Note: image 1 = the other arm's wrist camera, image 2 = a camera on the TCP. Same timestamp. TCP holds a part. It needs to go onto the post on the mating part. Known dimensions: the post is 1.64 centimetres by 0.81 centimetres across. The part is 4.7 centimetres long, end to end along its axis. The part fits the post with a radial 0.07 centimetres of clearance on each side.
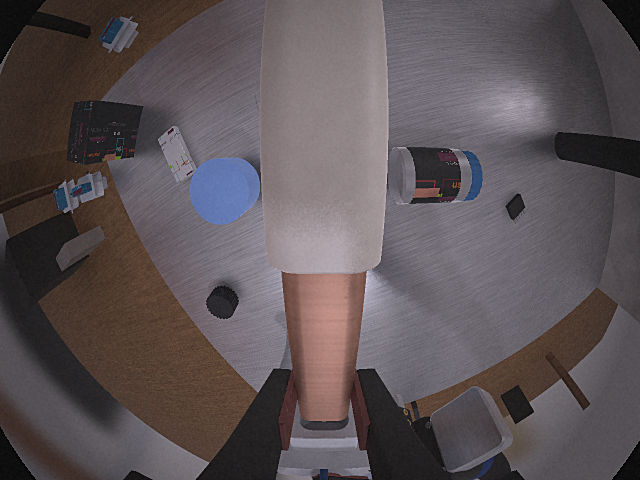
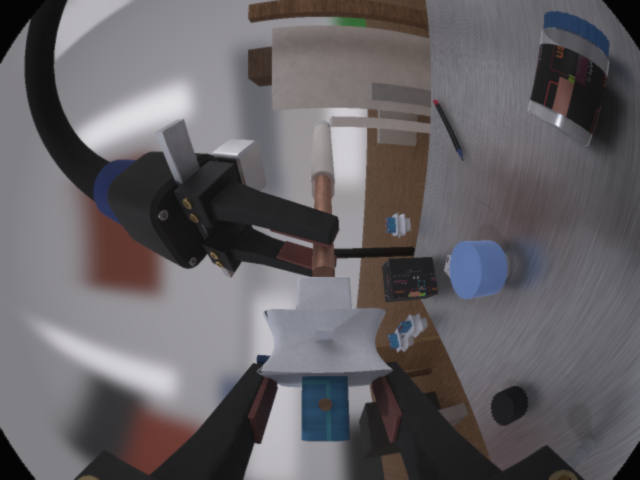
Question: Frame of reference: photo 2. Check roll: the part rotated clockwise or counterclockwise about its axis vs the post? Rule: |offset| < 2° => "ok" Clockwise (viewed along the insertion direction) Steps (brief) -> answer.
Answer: Across its leading end, its midline runs from (300, 294) to (346, 294)
Matched to the post, that would run from (300, 294) to (346, 294)
So it's rolled about 0°
=> ok
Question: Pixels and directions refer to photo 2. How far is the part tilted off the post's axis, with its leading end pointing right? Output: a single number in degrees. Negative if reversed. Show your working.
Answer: Leading end at (323, 294)
30 mm back along its center line: (324, 380)
If it were straight, that would be at (324, 380)
The difference has a component of 0.0 px right
At about 3.33 px/mm, that's 0.0 / 3.33 = 0.0 mm
Its rear end leans asin(0.0 / 30) = 0° that way
=> 0
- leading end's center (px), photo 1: (324, 419)
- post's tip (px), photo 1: (324, 411)
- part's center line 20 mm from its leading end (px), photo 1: (324, 437)
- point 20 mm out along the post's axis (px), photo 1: (324, 432)
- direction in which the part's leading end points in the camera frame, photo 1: [0.00, -0.93, -0.36]
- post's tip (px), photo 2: (323, 278)
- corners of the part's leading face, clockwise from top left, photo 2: (297, 276), (350, 275), (344, 308), (303, 309)
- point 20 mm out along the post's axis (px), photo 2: (324, 330)
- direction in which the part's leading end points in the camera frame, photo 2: [-0.01, -0.77, 0.64]
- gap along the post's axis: 6.8 mm
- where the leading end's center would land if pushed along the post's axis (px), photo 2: (323, 278)
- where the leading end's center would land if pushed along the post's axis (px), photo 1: (324, 411)
